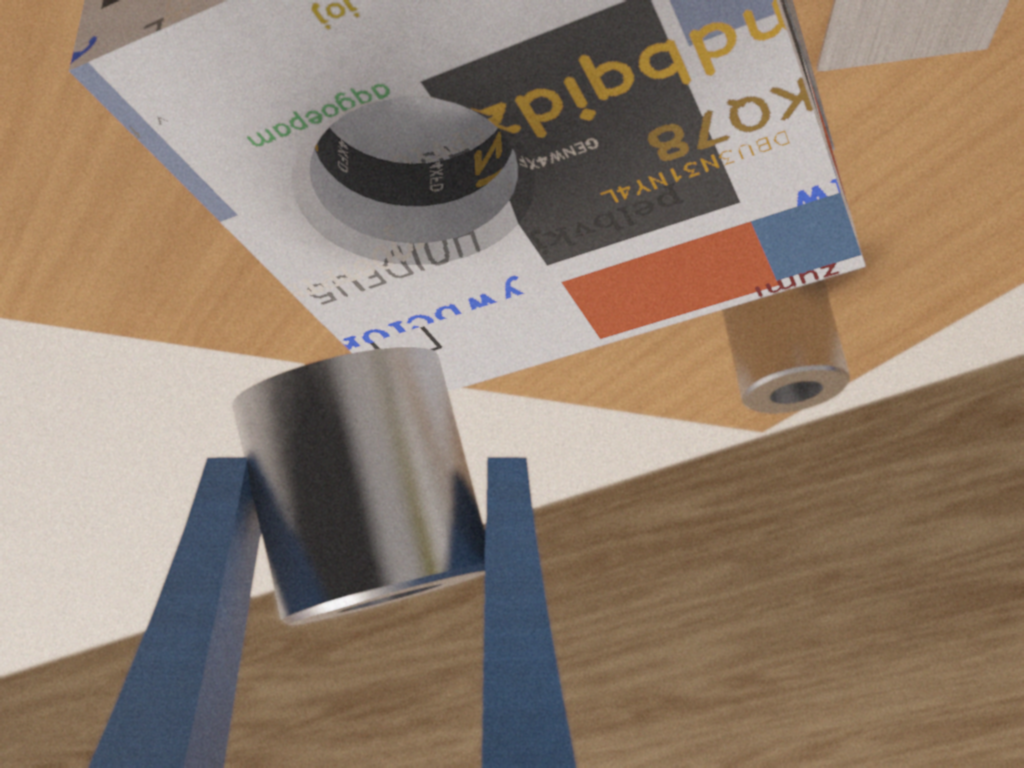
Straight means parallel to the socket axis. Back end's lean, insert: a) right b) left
a
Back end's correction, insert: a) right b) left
b
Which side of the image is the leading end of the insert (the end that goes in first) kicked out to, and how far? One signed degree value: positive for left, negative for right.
15°
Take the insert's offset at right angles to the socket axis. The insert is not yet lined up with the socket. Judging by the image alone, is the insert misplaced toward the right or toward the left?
Toward the left
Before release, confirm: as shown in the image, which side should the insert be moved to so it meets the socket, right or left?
Right
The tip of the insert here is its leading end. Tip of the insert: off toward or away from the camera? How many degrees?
Toward, 21°
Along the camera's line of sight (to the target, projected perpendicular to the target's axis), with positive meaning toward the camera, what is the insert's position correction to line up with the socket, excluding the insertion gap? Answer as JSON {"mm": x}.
{"mm": 12}
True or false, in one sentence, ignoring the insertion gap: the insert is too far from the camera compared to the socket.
True, it is too far from the camera.
